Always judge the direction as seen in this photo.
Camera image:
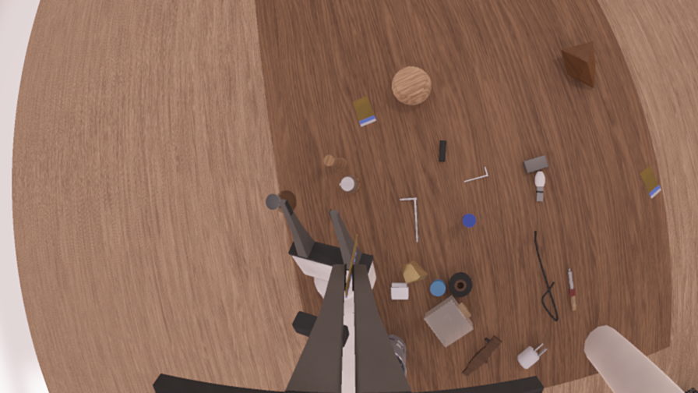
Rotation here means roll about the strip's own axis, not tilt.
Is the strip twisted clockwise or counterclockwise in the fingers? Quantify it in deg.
clockwise, 11°
